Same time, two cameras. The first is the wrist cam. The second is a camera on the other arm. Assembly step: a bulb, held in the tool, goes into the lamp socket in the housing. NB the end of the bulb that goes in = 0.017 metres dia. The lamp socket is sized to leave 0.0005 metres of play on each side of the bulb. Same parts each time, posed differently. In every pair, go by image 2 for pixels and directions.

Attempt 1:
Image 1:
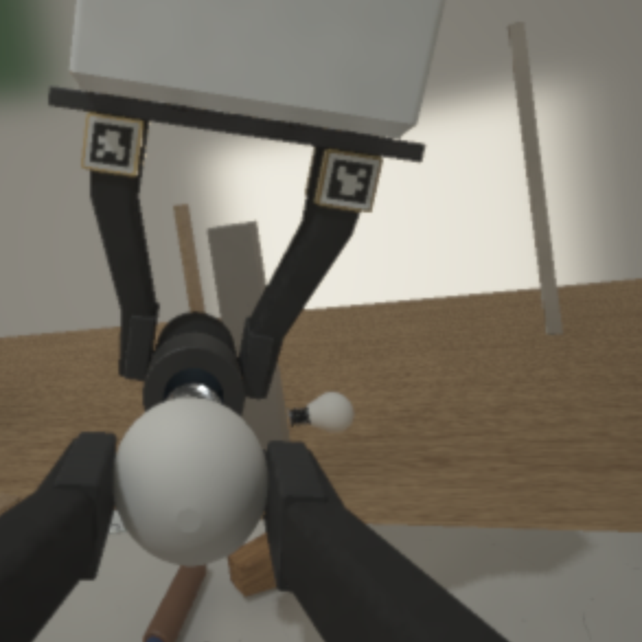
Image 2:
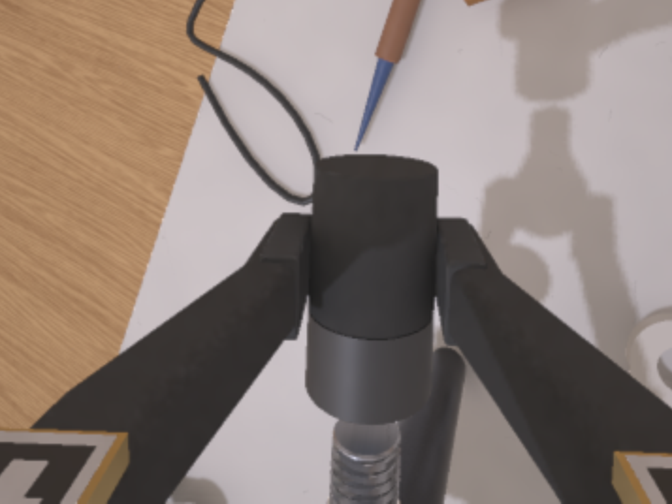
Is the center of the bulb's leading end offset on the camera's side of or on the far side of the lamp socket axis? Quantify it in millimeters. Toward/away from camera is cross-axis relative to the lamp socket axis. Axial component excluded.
0.0 mm
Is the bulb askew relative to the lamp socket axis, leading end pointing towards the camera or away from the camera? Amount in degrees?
0°
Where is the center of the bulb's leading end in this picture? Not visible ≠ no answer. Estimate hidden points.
[366, 430]

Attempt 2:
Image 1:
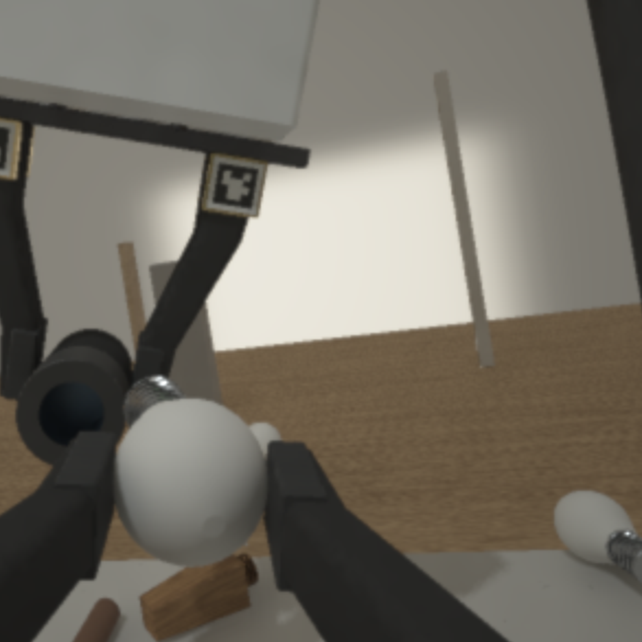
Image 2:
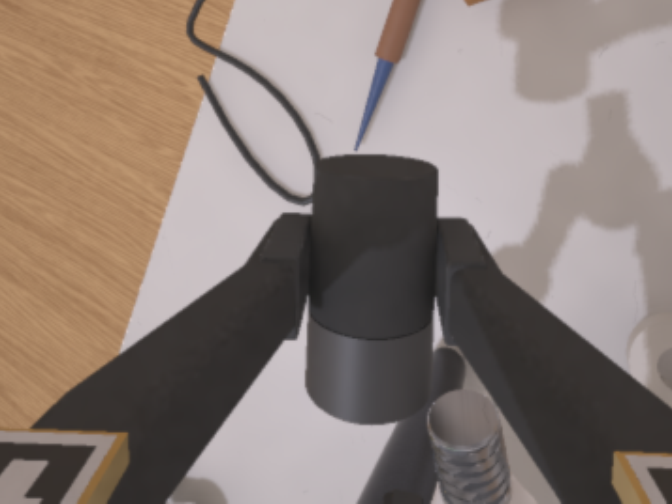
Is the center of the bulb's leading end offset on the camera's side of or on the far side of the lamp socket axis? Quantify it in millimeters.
4.6 mm to the camera's side
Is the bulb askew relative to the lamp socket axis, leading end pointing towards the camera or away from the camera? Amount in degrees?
8° towards
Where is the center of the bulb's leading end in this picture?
[462, 415]
